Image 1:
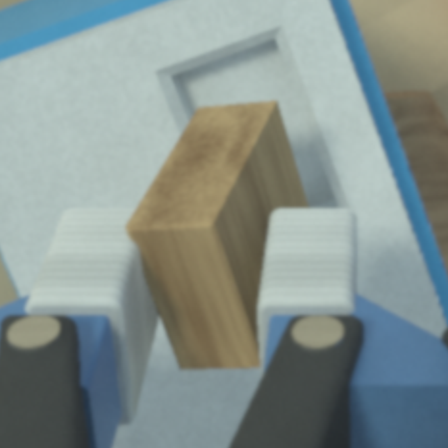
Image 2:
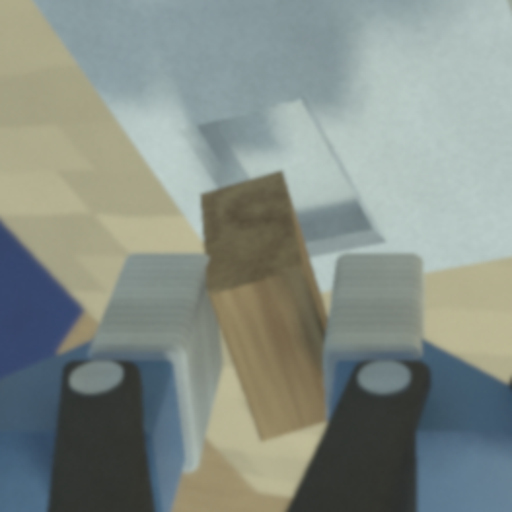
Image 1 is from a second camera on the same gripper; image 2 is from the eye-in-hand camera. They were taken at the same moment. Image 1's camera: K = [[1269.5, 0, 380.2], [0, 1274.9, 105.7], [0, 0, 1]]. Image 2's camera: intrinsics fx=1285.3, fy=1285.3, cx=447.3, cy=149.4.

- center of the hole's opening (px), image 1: (255, 144)
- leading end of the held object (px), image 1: (260, 171)
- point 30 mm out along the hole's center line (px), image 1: (243, 213)
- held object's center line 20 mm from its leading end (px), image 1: (206, 279)
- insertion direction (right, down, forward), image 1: [-0.06, -0.20, 0.98]
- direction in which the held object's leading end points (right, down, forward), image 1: [0.20, -0.52, 0.83]
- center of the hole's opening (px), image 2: (286, 187)
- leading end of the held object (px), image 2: (264, 250)
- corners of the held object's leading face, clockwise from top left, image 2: (199, 192), (282, 168), (324, 304), (246, 328)
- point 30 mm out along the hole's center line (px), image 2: (245, 386)
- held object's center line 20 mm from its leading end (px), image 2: (278, 339)
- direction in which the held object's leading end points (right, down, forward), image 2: [-0.20, -0.39, 0.90]
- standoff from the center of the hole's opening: 11.0 mm
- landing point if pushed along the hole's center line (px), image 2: (278, 183)
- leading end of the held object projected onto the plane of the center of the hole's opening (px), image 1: (263, 149)
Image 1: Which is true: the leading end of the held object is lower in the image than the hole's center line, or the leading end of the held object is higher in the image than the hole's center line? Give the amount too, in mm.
lower, 0.5 mm
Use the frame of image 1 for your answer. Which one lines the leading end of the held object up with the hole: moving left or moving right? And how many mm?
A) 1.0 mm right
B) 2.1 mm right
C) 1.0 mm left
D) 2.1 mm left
C
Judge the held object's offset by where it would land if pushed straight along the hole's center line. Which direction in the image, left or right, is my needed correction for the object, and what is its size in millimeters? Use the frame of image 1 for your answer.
Left, 1.0 mm
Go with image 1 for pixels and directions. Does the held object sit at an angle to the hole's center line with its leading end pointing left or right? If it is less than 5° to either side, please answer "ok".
right
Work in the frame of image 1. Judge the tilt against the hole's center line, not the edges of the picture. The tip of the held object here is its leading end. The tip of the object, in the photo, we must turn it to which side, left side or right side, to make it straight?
left
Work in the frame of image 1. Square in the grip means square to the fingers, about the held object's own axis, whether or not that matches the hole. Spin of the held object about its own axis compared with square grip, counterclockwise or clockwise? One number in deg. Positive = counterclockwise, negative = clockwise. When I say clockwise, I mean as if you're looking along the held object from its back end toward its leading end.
13
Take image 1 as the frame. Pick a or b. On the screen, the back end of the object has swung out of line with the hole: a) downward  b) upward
a
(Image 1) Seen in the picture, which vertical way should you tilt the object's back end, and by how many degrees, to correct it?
Up, 20°
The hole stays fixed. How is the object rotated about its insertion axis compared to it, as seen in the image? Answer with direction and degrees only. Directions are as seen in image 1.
clockwise 8 degrees
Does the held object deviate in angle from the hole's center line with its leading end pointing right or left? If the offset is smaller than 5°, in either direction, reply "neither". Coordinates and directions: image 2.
left
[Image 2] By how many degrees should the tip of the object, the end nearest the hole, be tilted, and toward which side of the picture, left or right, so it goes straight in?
10° to the right
